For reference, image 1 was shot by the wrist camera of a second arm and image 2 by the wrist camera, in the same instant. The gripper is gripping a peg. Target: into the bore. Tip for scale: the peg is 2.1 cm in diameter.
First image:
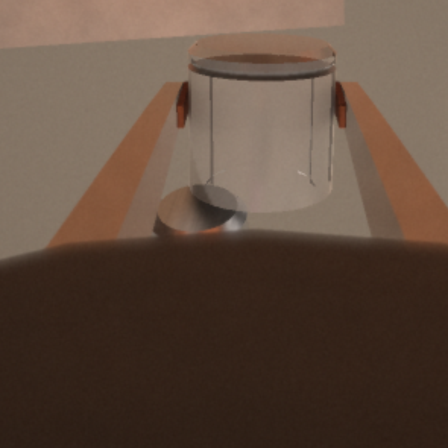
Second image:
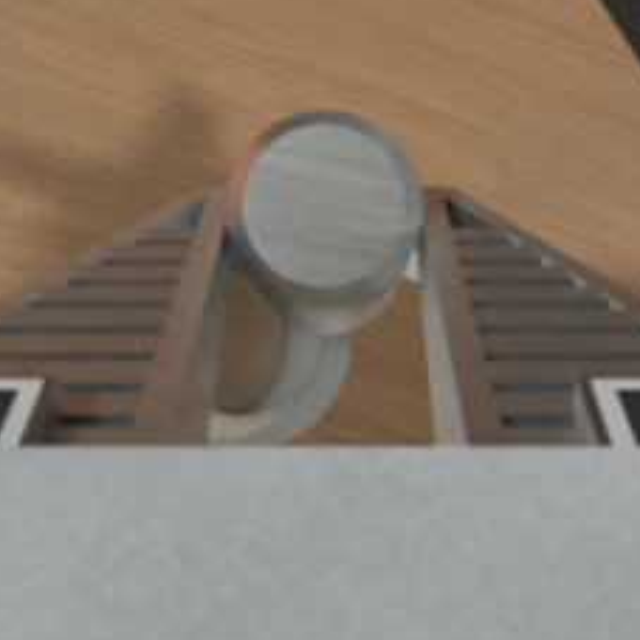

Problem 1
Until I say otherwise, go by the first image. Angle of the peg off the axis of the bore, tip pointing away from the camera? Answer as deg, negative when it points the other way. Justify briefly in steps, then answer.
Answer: Tip at x=197, y=206
10 mm back along its center line: x=201, y=244
If it were straight, that would be at x=198, y=250
The difference has a component of 4.7 px away from the camera
At about 2.03 px/mm, that's 4.7 / 2.03 = 2.3 mm
Its back end leans asin(2.3 / 10) = 13° that way, so its tip points towards the camera
Final answer: -13
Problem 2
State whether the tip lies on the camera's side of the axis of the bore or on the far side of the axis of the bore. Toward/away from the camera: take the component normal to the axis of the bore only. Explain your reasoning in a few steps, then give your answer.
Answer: Tip at x=197, y=206, bore at x=260, y=184
Gap along the axis ≈ 2.2 mm
Pushed straight in, it lands at x=197, y=197
Its miss has a component of 12.1 px towards the camera
Scale that way ≈ 1.65 px/mm
Offset = 12.1 / 1.65 = 7.3 mm
Final answer: camera's side
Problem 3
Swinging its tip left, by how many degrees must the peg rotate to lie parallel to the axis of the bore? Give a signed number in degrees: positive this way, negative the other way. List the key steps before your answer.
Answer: Tip at x=197, y=206
10 mm back along its center line: x=201, y=244
If it were straight, that would be at x=198, y=250
The difference has a component of 2.5 px right
At about 4.61 px/mm, that's 2.5 / 4.61 = 0.5 mm
Its back end leans asin(0.5 / 10) = 3° that way, so its tip points left
Final answer: -3
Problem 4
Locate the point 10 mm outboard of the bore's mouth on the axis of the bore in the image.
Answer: x=259, y=226
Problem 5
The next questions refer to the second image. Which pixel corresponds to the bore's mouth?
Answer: x=246, y=334
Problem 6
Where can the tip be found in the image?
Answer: x=328, y=261
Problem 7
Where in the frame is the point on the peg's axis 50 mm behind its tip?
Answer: x=324, y=211
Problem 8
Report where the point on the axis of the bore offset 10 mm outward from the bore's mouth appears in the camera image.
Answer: x=258, y=332
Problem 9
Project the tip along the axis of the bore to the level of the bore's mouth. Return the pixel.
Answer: x=324, y=263
